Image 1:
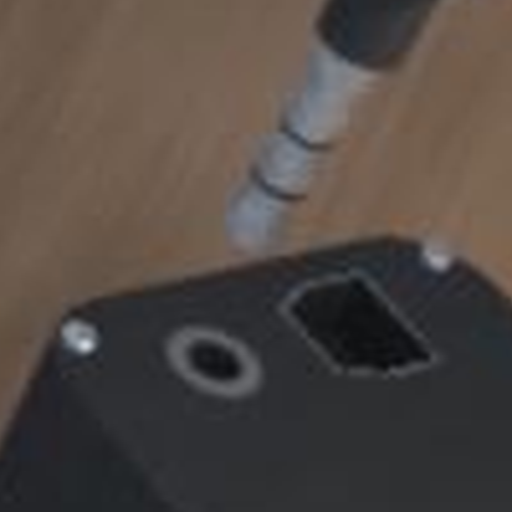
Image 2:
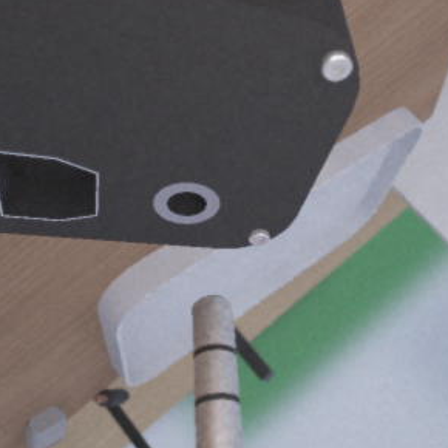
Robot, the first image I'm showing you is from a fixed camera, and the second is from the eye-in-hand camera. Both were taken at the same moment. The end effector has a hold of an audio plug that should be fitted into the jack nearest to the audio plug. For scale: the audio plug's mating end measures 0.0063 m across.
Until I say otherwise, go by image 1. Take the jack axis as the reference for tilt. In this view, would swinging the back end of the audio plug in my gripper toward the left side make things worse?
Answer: No
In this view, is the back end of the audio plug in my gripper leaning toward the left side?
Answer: No
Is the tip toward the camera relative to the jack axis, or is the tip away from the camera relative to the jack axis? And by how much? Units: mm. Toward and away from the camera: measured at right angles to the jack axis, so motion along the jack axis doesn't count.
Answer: Toward, 2 mm
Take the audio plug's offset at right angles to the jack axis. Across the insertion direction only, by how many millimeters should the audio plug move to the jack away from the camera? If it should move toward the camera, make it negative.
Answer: +2 mm
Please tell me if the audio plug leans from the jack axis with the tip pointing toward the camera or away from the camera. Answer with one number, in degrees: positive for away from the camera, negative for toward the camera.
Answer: 1
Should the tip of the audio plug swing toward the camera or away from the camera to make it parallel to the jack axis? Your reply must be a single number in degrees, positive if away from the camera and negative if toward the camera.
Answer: -1
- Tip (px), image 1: [245, 239]
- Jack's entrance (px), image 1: [214, 361]
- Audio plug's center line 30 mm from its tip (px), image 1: [360, 39]
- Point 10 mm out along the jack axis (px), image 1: [247, 296]
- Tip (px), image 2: [211, 302]
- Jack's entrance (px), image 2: [187, 204]
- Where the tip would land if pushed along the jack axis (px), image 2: [206, 210]
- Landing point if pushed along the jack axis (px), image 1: [184, 361]
